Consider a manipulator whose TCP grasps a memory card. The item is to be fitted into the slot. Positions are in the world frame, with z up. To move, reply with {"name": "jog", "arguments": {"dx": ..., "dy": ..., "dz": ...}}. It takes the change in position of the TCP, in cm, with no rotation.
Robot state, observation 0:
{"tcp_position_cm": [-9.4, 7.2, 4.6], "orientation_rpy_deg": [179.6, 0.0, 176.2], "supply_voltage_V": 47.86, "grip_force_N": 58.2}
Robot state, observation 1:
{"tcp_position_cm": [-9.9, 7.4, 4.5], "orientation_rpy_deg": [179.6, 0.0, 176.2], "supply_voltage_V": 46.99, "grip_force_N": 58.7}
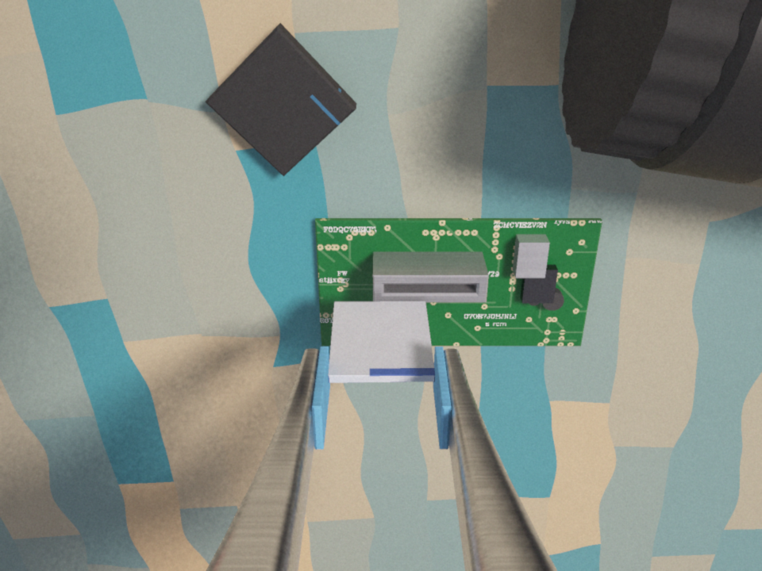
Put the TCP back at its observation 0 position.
{"name": "jog", "arguments": {"dx": 0.5, "dy": -0.2, "dz": 0.1}}
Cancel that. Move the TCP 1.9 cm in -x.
{"name": "jog", "arguments": {"dx": -1.9, "dy": 0.0, "dz": 0.0}}
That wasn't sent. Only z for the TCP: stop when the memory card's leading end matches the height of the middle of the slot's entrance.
{"name": "jog", "arguments": {"dx": 0.0, "dy": 0.0, "dz": -0.2}}
